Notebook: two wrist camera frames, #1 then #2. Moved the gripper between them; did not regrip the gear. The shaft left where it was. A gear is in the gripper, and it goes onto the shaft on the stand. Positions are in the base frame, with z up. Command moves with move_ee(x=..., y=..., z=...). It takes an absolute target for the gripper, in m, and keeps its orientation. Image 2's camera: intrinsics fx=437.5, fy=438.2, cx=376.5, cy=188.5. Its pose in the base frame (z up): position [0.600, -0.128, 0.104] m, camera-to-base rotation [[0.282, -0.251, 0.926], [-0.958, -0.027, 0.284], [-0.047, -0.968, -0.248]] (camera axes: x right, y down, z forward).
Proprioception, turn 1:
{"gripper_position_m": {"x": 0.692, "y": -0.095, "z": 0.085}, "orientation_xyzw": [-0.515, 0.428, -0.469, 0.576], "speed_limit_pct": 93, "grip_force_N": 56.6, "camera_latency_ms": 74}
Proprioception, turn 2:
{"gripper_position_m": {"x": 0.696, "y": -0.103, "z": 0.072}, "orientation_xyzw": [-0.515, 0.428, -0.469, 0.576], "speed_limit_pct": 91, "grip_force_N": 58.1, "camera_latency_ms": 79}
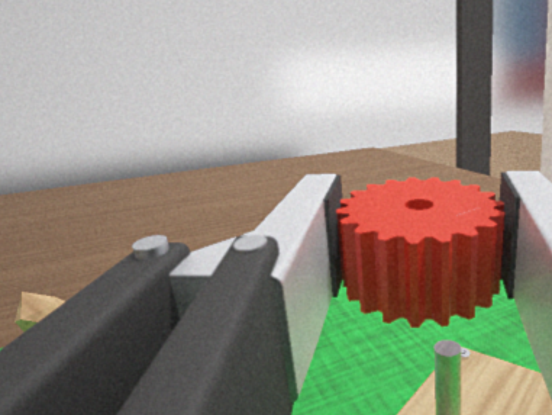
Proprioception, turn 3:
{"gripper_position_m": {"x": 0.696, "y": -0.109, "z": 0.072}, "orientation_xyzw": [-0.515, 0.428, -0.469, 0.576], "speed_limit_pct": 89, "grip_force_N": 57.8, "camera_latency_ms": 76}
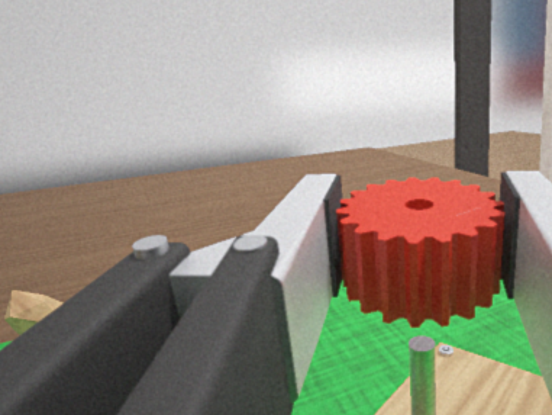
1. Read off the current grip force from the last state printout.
57.8 N
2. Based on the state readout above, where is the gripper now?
{"x": 0.696, "y": -0.109, "z": 0.072}
